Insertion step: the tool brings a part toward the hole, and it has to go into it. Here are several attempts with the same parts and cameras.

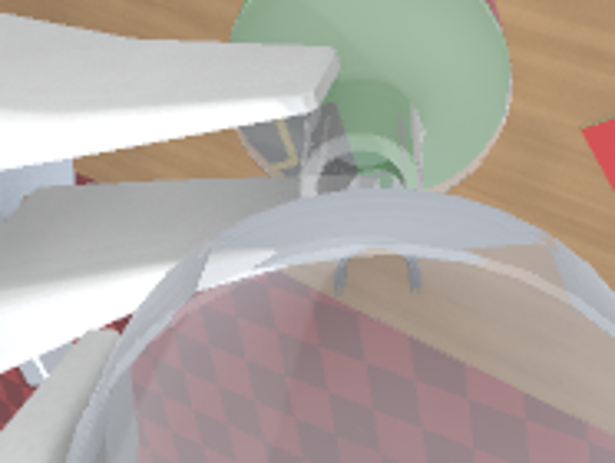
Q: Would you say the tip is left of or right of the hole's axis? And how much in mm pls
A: Right, 2.3 mm
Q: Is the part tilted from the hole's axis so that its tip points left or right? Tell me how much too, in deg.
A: Left, 1°
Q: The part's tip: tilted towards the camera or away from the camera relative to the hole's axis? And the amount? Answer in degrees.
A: Away, 10°
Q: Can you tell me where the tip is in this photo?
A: [375, 196]

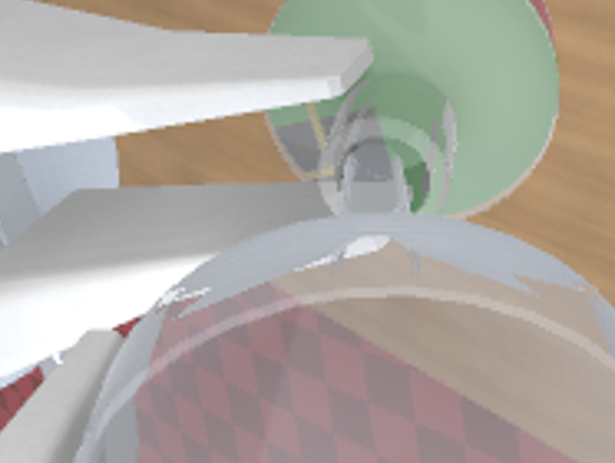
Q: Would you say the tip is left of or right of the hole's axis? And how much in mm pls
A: Left, 1.7 mm
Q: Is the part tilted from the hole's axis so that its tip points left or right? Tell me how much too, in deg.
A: Left, 8°
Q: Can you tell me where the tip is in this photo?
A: [373, 170]

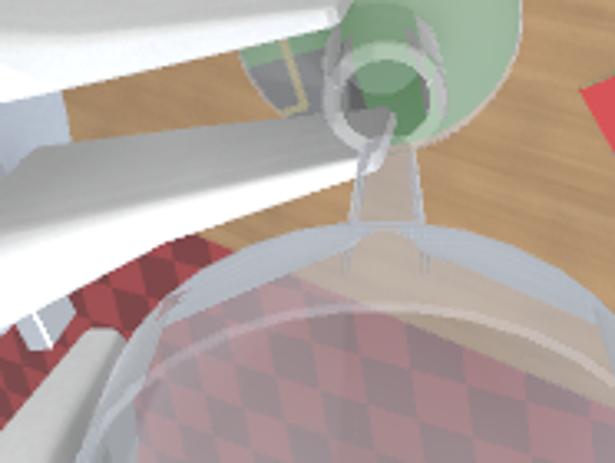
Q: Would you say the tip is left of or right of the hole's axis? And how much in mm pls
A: Left, 0.4 mm
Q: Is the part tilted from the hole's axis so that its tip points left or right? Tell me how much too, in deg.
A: Right, 3°
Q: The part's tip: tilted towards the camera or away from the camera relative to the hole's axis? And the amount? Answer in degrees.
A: 0°
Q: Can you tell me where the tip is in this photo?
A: [387, 161]
